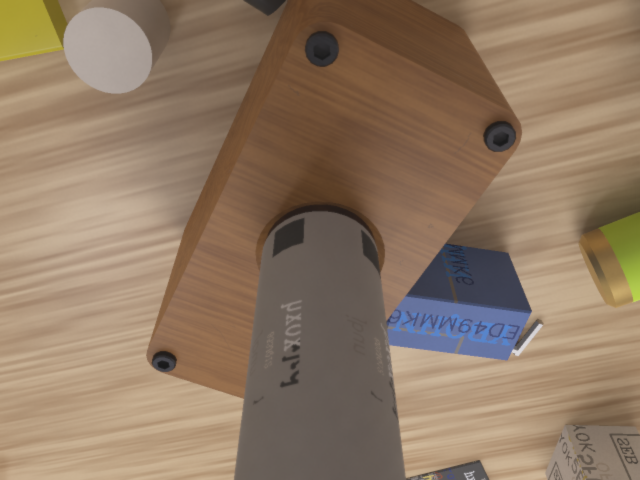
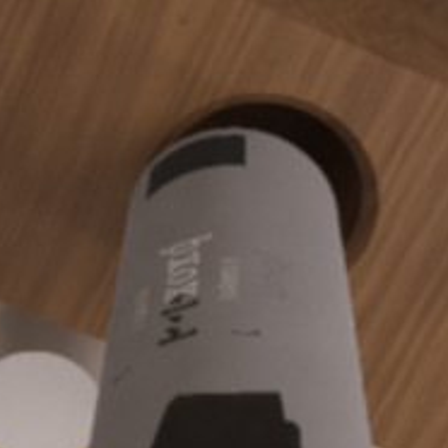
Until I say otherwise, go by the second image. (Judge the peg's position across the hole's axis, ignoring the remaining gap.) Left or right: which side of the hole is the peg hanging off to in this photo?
left
